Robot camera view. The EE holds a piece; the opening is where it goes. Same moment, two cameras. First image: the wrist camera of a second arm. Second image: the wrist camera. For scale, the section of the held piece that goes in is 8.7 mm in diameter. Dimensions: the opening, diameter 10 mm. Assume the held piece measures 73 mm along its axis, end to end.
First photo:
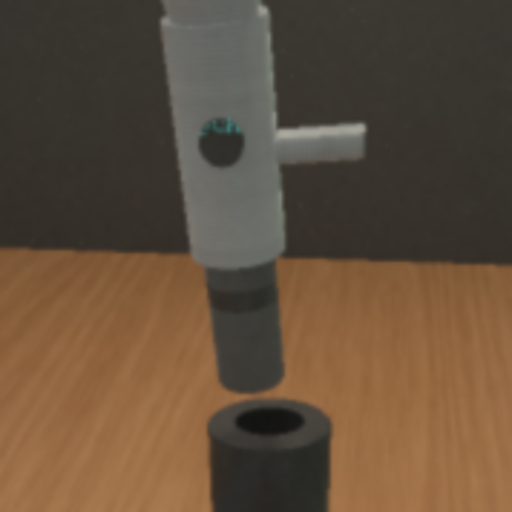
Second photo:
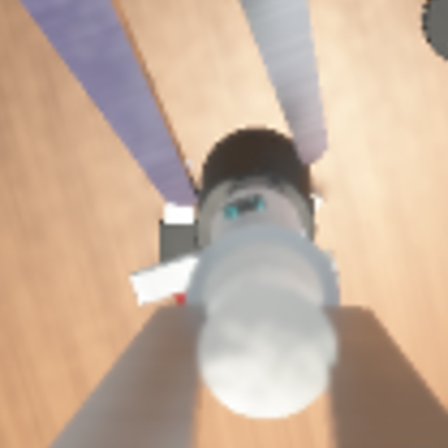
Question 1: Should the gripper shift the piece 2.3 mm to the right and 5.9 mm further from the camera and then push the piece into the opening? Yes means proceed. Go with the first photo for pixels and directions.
No. Swing the piece's back end 4° to the right and 8° further from the camera, pivoting on its tip. Then make that move, and guide it straight in.
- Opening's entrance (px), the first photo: (269, 420)
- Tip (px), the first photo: (251, 378)
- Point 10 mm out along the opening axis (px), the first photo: (269, 352)
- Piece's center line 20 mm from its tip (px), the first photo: (236, 227)
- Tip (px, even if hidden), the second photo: (254, 207)
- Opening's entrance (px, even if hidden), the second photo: (254, 230)
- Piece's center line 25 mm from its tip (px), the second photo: (257, 243)
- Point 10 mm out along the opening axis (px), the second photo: (254, 254)
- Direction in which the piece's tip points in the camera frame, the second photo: [-0.01, -0.25, 0.97]
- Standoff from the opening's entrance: 8.7 mm
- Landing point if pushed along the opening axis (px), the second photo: (255, 188)
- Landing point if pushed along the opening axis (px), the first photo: (252, 438)
